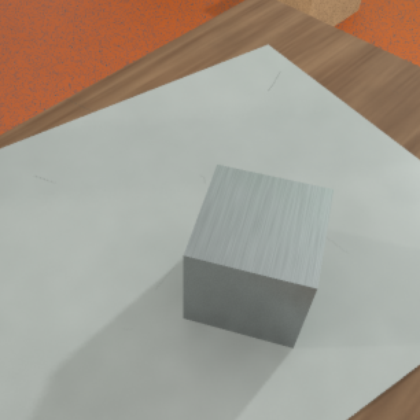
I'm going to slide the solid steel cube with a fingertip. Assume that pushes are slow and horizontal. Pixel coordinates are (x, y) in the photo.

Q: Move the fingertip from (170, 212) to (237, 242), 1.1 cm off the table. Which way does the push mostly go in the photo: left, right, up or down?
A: right

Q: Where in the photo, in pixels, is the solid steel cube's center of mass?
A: (255, 256)

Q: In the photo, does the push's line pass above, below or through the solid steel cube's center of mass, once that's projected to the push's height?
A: Above it

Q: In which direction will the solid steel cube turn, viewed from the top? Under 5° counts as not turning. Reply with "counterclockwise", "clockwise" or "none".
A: clockwise
